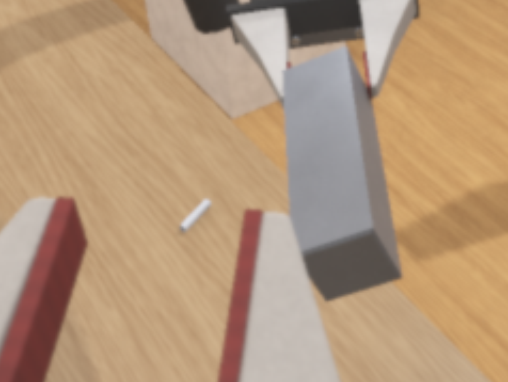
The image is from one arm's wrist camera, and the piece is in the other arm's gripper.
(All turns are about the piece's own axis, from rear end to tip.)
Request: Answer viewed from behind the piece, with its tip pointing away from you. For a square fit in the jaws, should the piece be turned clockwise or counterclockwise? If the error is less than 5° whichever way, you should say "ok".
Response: Counterclockwise

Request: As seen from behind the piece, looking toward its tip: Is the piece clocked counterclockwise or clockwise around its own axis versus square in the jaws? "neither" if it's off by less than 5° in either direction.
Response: Clockwise

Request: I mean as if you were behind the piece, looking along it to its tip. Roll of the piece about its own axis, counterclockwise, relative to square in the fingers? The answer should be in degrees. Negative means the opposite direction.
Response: -15

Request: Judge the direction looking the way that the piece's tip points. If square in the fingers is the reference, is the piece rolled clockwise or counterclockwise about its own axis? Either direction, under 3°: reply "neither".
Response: Clockwise
